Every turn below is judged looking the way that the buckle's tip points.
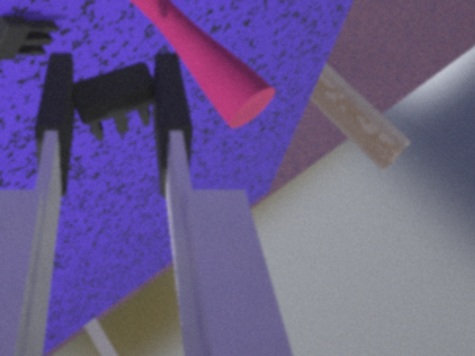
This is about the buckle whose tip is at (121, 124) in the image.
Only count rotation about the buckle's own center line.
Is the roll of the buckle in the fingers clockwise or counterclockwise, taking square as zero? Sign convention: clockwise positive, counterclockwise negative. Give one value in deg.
-17
